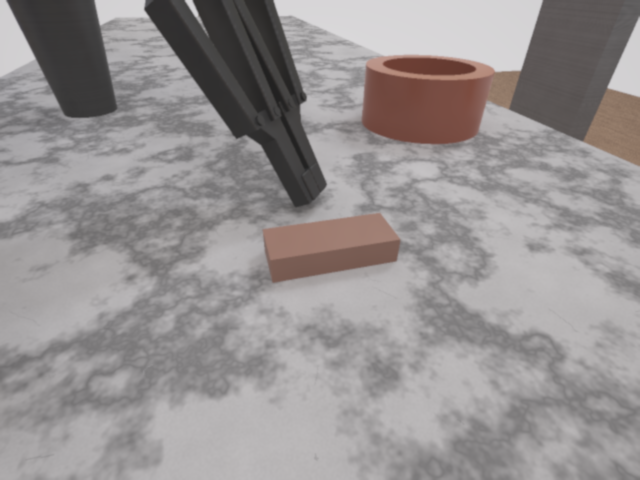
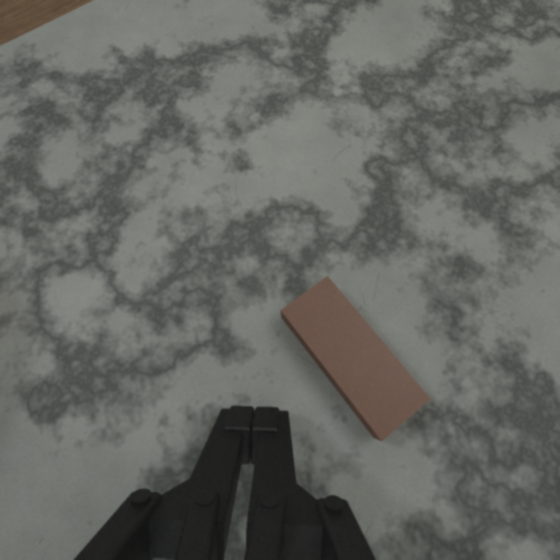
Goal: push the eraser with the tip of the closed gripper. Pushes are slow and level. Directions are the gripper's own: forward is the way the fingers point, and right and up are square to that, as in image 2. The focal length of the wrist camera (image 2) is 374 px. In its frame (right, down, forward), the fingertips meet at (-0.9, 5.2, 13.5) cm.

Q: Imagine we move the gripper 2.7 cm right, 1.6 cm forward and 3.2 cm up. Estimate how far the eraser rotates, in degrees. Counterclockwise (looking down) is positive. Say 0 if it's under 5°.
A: -37

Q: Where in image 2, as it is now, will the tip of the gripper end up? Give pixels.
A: (328, 327)

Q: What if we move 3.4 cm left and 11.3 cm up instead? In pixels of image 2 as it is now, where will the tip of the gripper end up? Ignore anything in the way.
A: (151, 87)
